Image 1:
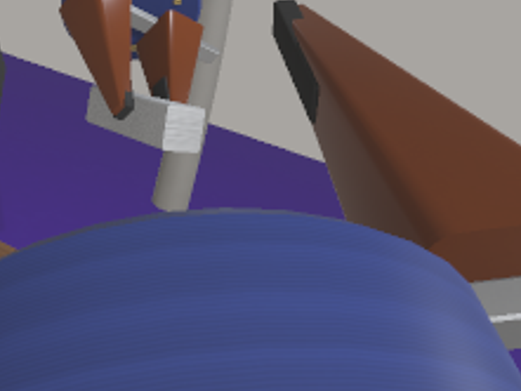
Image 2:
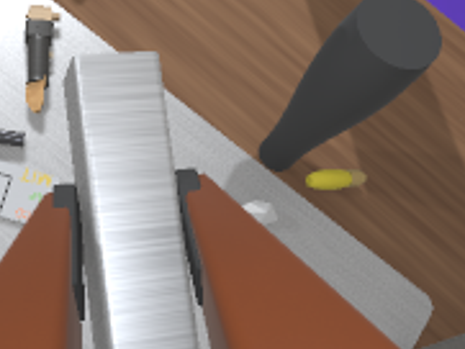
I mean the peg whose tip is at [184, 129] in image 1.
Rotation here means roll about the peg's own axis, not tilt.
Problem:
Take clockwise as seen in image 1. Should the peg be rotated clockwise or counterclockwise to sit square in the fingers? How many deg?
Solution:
14° clockwise

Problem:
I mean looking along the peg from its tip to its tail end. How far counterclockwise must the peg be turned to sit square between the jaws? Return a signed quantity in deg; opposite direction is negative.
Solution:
-14

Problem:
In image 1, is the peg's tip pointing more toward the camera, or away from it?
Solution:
toward
